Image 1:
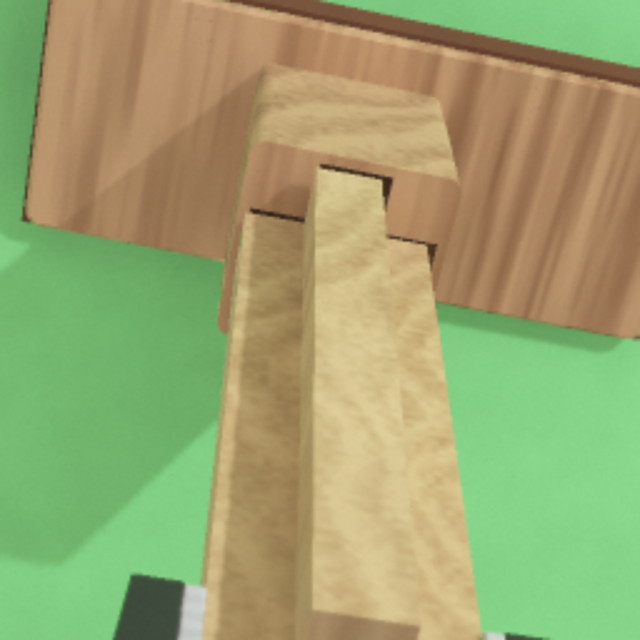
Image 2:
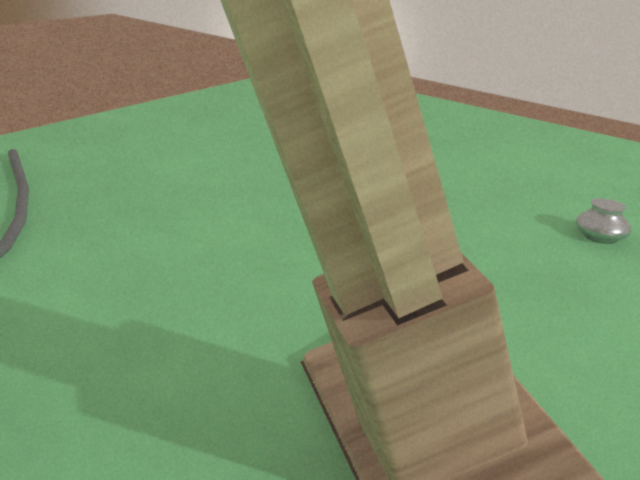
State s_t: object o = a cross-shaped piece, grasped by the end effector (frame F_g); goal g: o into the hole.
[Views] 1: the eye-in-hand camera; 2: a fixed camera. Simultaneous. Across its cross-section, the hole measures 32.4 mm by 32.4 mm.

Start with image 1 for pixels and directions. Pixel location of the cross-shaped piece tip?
(330, 258)
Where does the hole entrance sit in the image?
(336, 259)
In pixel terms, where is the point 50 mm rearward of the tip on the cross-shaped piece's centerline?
(331, 405)
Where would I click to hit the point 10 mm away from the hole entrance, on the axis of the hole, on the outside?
(337, 282)
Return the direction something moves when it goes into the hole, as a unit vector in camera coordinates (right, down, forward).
[0.00, -0.50, 0.86]
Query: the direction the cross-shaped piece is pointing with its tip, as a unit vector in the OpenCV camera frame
[0.01, -0.54, 0.84]
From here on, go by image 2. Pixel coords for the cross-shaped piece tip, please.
(396, 278)
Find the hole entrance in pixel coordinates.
(397, 284)
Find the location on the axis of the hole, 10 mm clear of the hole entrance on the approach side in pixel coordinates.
(388, 249)
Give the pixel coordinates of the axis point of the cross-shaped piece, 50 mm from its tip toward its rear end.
(334, 90)
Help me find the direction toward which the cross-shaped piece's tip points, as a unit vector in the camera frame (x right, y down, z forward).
[0.31, 0.82, 0.47]
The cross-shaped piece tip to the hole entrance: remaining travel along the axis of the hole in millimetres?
0.8 mm
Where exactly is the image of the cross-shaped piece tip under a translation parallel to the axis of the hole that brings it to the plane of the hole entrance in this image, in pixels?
(397, 281)
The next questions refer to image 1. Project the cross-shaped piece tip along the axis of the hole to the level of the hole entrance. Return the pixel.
(330, 256)
